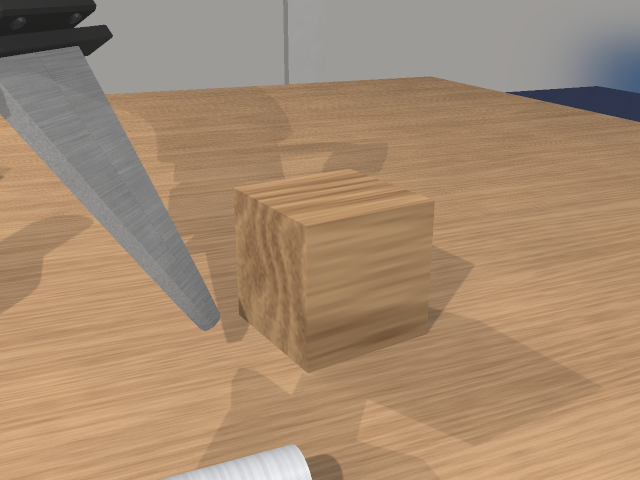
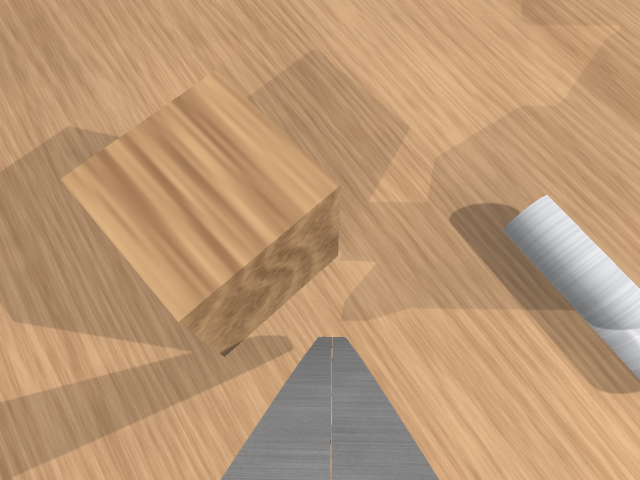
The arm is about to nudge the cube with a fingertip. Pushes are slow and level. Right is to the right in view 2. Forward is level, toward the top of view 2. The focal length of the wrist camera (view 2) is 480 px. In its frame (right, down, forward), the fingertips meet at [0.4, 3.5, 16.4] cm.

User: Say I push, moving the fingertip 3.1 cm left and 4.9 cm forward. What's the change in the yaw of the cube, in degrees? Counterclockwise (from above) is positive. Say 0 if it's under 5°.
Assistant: 23

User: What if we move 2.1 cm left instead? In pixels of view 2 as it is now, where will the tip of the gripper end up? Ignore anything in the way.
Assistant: [272, 342]

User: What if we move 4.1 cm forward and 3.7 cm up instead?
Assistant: [332, 184]

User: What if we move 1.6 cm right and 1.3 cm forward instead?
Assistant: [376, 303]

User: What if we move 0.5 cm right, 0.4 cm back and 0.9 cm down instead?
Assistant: [345, 358]

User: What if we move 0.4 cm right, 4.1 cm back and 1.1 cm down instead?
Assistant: [345, 472]
